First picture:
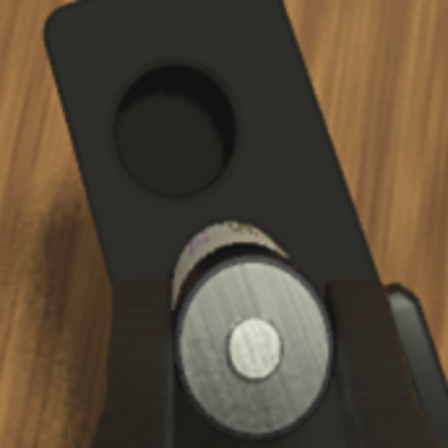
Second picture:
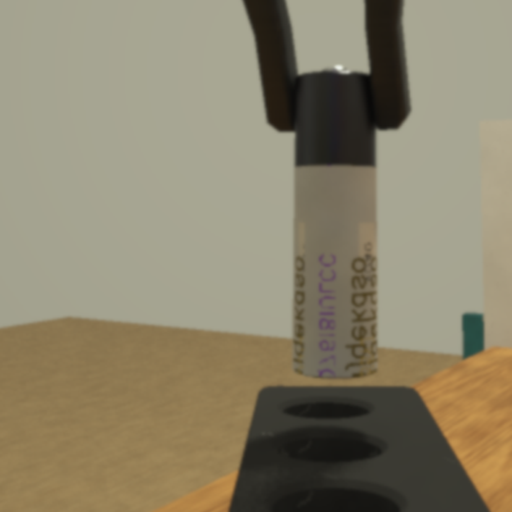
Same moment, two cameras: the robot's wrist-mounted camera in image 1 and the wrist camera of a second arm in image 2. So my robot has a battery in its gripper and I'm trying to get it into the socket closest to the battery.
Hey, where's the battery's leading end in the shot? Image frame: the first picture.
(232, 289)
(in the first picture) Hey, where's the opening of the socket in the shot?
(240, 344)
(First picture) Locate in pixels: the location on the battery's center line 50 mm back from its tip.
(254, 346)
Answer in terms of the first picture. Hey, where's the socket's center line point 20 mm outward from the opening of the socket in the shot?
(248, 368)
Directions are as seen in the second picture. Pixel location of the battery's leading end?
(334, 371)
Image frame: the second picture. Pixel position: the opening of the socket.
(330, 445)
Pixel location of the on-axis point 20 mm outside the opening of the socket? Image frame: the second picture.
(330, 314)
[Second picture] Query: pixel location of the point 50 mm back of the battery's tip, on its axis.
(335, 76)
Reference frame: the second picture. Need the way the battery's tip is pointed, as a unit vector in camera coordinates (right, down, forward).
[-0.01, 0.99, -0.16]
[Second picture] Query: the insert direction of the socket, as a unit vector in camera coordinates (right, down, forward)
[-0.01, 0.99, -0.16]
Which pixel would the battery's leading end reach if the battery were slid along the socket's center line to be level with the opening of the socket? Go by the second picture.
(334, 433)
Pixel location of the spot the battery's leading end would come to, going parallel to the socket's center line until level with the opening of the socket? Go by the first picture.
(229, 281)
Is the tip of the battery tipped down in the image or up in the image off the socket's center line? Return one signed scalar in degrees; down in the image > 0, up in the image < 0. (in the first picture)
0
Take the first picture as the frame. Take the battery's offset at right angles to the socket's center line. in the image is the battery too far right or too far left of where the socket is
too far left
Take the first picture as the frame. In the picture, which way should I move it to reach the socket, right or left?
right
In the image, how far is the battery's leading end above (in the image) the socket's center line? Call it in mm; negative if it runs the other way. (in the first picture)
7
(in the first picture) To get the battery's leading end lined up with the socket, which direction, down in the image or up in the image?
down
